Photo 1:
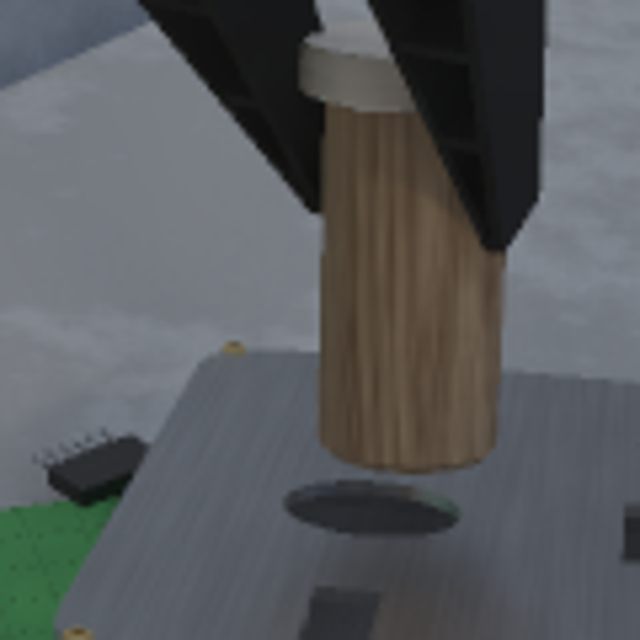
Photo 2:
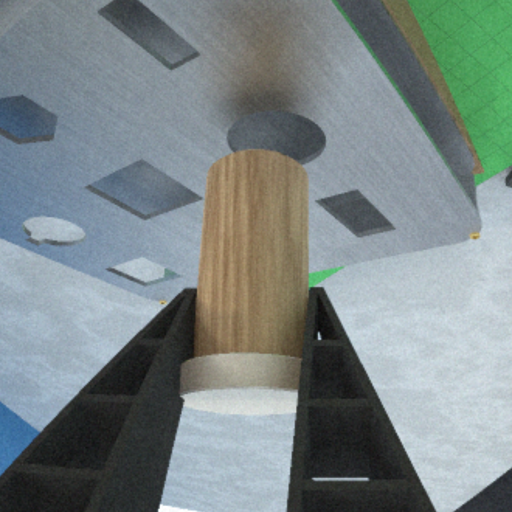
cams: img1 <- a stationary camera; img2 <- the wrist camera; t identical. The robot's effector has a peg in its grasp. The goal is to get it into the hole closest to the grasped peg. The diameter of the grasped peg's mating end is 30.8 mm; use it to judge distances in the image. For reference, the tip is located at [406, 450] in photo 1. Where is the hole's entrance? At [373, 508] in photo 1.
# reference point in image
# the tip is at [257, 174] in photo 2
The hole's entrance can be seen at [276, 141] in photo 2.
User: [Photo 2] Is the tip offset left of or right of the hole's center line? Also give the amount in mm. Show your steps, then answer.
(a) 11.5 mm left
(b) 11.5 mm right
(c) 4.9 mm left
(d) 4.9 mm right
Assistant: Tip at [257, 174], hole at [276, 141]
Gap along the axis ≈ 11.3 mm
Pushed straight in, it lands at [260, 144]
Its miss has a component of 15.8 px left
Scale that way ≈ 3.2 px/mm
Offset = 15.8 / 3.2 = 4.9 mm
Answer: c
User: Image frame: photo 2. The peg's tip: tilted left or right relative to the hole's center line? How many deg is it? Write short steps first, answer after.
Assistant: Tip at [257, 174]
50 mm back along its center line: [251, 332]
If it were straight, that would be at [247, 333]
The difference has a component of 4.3 px right
At about 3.7 px/mm, that's 4.3 / 3.7 = 1.2 mm
Its back end leans asin(1.2 / 50) = 1° that way, so its tip points left
Answer: left, 1 deg
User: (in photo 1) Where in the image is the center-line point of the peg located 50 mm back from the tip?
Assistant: [417, 159]
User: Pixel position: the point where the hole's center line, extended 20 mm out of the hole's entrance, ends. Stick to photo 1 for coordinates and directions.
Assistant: [380, 396]
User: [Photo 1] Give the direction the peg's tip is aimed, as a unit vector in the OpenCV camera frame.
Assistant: [-0.05, 0.93, 0.37]
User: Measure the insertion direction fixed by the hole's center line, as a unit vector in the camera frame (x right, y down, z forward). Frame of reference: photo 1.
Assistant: [-0.09, 0.93, 0.36]
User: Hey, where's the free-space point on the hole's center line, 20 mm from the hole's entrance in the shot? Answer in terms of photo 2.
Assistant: [272, 196]
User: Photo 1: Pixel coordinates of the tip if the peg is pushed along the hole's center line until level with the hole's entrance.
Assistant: [402, 513]
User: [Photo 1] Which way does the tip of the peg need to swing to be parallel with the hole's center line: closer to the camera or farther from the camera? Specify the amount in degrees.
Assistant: 0 deg
